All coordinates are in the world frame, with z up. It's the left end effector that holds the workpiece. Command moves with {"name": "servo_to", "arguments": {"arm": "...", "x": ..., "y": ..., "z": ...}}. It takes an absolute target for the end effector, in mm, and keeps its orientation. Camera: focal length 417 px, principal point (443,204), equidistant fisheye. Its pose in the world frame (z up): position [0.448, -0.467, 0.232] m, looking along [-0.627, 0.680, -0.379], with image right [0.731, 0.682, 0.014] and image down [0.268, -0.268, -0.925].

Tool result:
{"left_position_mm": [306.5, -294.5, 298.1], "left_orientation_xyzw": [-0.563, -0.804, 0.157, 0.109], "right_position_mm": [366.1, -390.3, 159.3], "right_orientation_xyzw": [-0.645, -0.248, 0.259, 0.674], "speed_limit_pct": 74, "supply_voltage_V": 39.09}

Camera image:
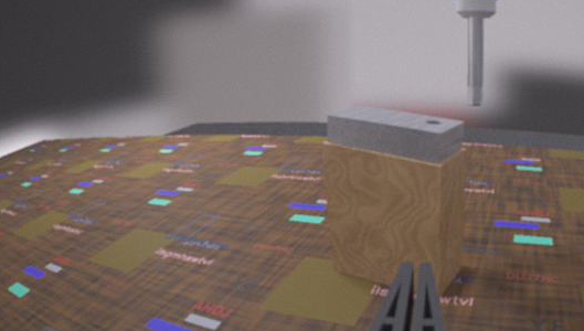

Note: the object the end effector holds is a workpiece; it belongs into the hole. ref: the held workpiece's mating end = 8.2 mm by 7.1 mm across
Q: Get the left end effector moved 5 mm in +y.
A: {"name": "servo_to", "arguments": {"arm": "left", "x": 306.5, "y": -289.5, "z": 298.1}}

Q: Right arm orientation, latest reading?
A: [-0.645, -0.248, 0.259, 0.674]
